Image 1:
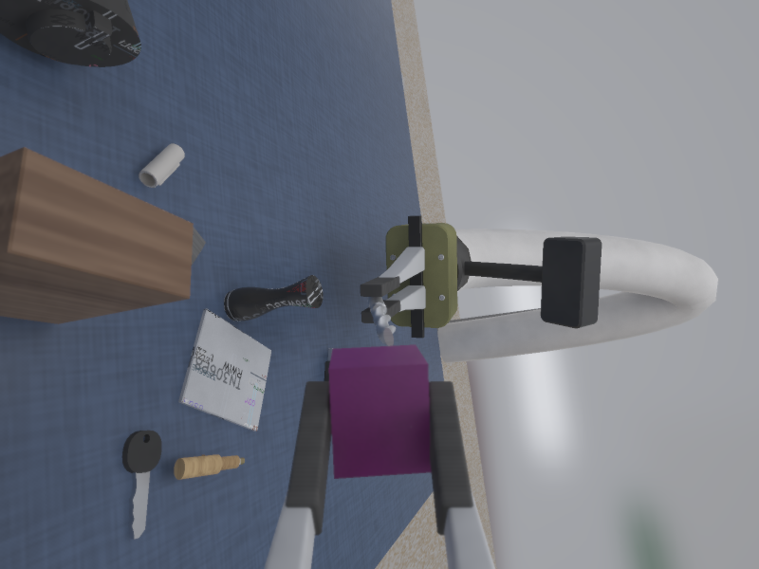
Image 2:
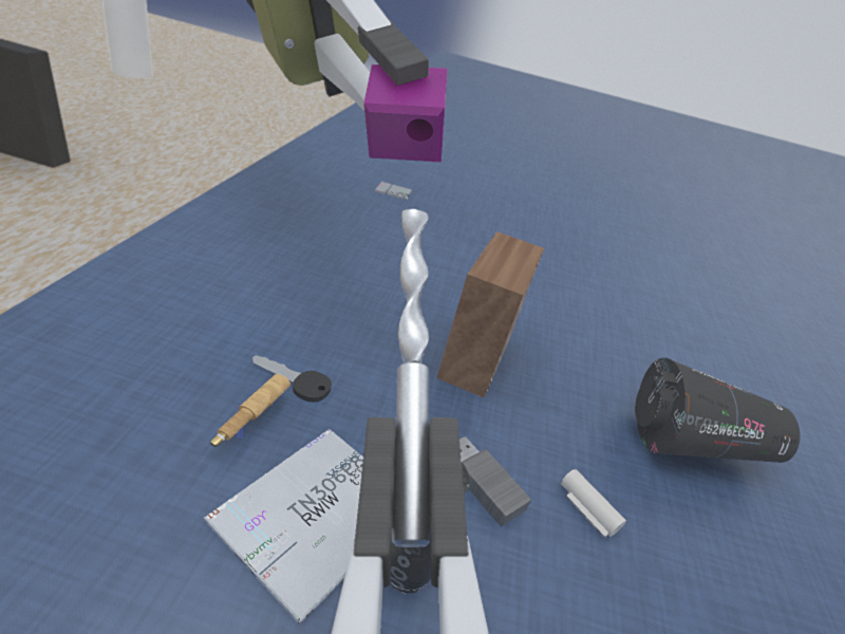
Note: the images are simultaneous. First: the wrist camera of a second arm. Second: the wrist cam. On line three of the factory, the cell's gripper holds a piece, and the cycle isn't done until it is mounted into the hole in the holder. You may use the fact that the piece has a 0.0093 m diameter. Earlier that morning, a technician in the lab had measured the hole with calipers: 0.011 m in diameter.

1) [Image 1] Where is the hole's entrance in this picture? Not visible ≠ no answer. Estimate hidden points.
(387, 371)
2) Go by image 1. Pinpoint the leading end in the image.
(388, 337)
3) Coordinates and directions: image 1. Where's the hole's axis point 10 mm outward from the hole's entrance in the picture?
(385, 364)
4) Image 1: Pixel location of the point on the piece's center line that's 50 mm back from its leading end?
(379, 313)
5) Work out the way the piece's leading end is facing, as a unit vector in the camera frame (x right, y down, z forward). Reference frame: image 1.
[0.08, 0.15, -0.99]
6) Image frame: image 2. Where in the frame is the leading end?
(414, 213)
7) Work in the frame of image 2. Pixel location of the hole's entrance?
(419, 130)
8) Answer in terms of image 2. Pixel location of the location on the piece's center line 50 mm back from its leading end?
(413, 341)
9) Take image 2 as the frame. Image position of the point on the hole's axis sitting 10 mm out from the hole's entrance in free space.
(417, 147)
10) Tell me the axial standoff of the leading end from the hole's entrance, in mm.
48.8 mm
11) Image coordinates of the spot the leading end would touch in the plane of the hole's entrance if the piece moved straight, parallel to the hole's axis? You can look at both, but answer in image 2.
(424, 121)
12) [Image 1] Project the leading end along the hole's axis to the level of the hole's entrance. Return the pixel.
(400, 365)
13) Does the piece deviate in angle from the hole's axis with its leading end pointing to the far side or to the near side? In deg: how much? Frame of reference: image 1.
far side, 4°
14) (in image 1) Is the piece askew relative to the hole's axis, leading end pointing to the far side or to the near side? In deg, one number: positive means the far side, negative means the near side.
+4
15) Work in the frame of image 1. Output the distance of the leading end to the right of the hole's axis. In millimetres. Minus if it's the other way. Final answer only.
+4.7
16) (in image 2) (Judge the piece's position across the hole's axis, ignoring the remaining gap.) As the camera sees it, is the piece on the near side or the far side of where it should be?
the near side
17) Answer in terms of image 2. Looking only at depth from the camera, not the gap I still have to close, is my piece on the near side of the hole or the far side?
It's on the near side.
